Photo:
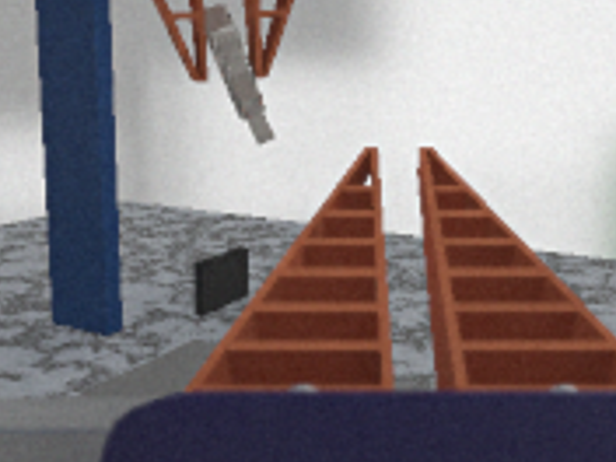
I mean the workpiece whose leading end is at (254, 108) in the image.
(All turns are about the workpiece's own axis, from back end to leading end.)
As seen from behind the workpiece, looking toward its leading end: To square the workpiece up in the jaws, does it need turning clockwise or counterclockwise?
Counterclockwise
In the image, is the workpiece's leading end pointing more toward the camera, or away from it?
Toward
